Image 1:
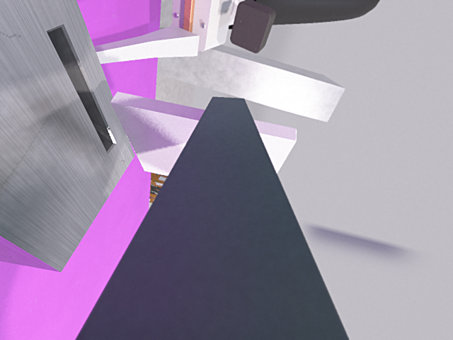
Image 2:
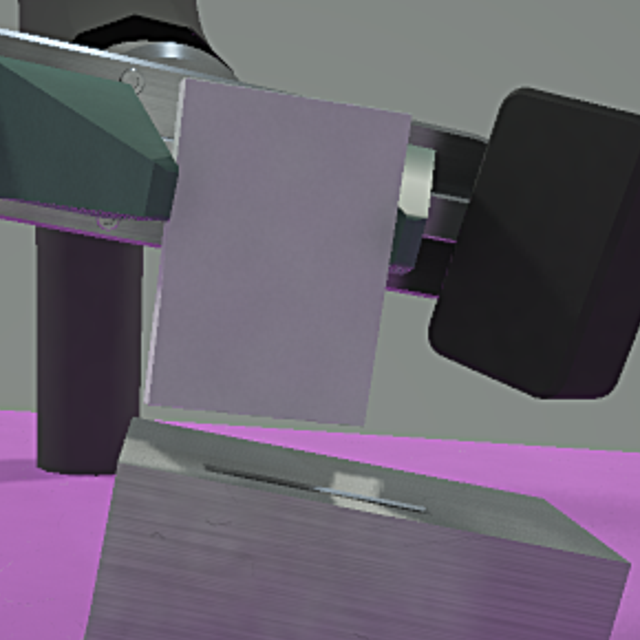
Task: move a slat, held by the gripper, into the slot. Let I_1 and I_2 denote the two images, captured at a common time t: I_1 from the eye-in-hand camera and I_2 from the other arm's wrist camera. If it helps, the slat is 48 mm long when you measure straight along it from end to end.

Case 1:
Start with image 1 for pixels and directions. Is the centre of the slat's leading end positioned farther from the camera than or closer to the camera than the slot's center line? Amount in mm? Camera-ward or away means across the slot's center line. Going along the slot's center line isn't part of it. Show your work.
Image 1: leading end at x=133, y=139, slot at x=89, y=101
Image 2: leading end at x=255, y=414, slot at x=317, y=489
Let g be the gap along the axis, d the offset away from image 1's camera, and s the offset downward in image 1
s ≈ 9.8 mm
In image 1 it looks 11.9 mm out along the axis: 0.8 g + 0.6 d - 0.05 s = 11.9
In image 2 it looks 9.4 mm out along the axis: 0.98 g - 0.15 d + 0.09 s = 9.4
Solving: g = 9.8 mm, d = 7.5 mm
Answer: 7.5 mm farther
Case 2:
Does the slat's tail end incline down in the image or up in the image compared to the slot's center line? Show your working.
Leading end at x=133, y=139
30 mm back along its center line: x=221, y=157
If it were straight, that would be at x=222, y=151
The difference has a component of 6.8 px down in the image
At about 3.07 px/mm, that's 6.8 / 3.07 = 2.2 mm
Its tail end leans asin(2.2 / 30) = 4° that way, so its leading end points up in the image
Answer: down
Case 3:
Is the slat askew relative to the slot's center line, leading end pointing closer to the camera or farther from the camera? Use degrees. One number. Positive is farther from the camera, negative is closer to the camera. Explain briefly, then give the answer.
If it were straight, the slat would be seen about 62° from end-on
It's seen about 64° from end-on
Its tail end leans 64 - 62 = 2° farther from the camera, so its leading end points closer to the camera
Answer: -2
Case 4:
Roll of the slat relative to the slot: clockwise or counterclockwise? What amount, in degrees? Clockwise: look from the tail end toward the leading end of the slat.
12 deg counterclockwise
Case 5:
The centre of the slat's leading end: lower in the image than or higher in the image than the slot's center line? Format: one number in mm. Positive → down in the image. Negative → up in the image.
9.8
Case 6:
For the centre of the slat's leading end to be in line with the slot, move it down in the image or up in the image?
up
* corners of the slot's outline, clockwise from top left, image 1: x=49, y=33, x=63, y=27, x=114, y=143, x=108, y=152
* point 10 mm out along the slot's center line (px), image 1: x=122, y=105
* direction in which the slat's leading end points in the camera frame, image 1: [-0.98, -0.21, 0.02]
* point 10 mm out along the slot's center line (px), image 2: x=330, y=428
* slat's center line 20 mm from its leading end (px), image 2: x=272, y=287
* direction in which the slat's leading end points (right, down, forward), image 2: [-0.12, 0.97, 0.21]
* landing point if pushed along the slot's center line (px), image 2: x=242, y=474
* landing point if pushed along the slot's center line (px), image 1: x=104, y=135
